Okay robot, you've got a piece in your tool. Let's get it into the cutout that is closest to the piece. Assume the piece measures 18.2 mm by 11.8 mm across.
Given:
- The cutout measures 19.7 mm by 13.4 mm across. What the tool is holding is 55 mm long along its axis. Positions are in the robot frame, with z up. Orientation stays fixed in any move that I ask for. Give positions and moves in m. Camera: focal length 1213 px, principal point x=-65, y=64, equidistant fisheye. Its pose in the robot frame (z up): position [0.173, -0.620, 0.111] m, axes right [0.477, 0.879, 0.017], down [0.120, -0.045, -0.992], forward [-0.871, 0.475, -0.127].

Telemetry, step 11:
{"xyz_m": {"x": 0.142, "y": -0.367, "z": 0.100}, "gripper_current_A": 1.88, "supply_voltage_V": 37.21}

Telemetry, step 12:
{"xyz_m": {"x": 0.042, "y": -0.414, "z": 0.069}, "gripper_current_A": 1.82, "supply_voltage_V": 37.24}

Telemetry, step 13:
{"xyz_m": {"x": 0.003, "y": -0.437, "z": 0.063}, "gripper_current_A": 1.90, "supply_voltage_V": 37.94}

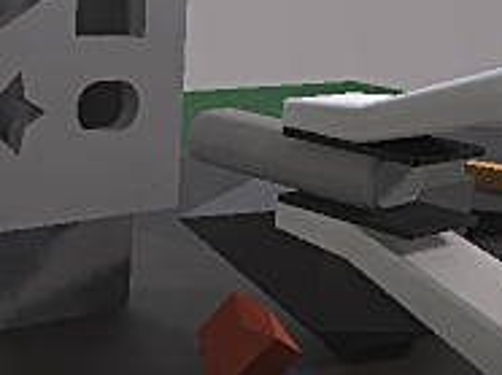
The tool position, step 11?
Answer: {"x": 0.142, "y": -0.367, "z": 0.100}

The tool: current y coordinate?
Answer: -0.437

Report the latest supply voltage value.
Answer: 37.94 V

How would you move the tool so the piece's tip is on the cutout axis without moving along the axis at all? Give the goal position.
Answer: {"x": 0.003, "y": -0.437, "z": 0.063}
